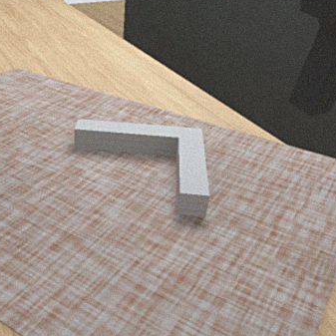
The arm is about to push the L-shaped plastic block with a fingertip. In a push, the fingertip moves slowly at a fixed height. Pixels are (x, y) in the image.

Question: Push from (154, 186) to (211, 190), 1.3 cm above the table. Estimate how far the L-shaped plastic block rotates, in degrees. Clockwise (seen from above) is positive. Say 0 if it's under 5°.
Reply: -22
